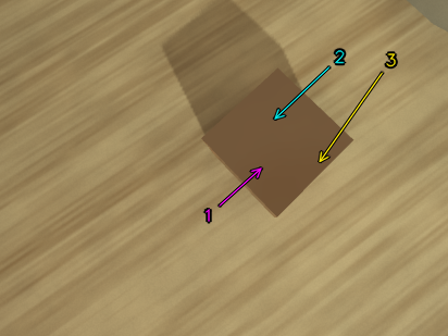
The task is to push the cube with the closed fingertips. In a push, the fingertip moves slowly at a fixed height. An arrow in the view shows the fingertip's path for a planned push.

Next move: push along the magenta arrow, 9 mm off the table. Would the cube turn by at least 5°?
No
